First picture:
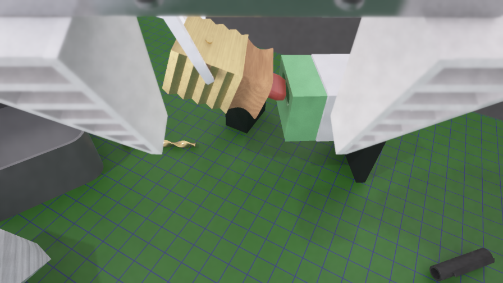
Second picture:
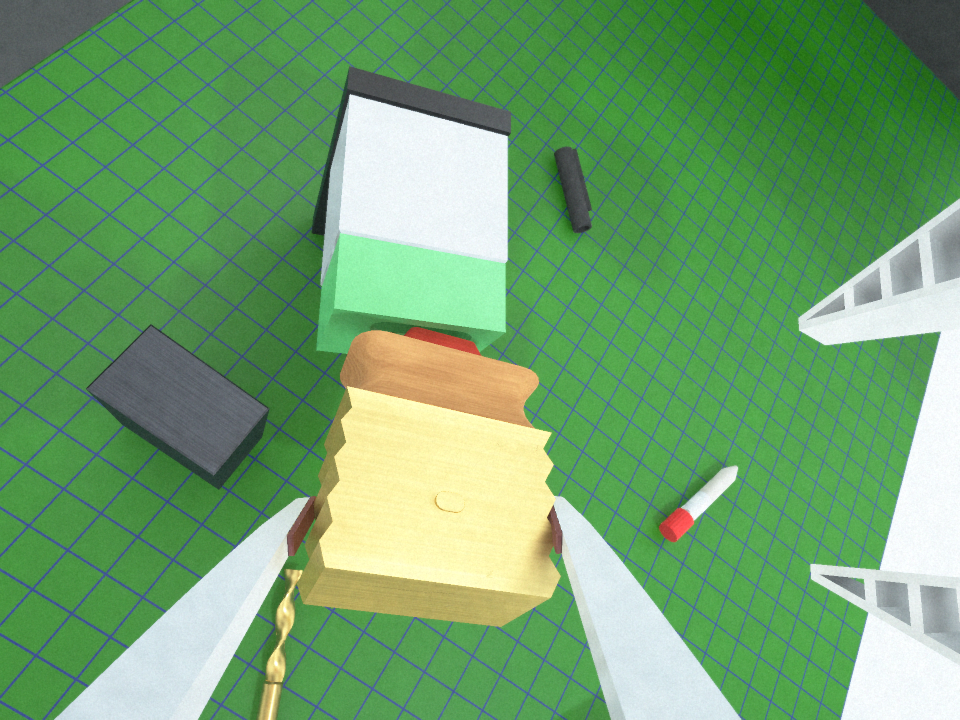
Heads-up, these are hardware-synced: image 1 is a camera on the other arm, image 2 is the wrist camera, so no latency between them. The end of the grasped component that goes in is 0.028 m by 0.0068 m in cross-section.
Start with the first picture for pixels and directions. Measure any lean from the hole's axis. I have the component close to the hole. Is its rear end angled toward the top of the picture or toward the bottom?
Top
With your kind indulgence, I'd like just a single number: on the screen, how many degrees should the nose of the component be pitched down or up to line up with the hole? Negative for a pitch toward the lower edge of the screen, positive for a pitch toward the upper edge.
+20°
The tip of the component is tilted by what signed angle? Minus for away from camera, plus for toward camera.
-5°
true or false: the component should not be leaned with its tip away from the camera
true
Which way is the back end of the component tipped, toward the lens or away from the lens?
Toward the lens
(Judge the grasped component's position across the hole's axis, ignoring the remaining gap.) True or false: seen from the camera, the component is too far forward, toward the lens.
True
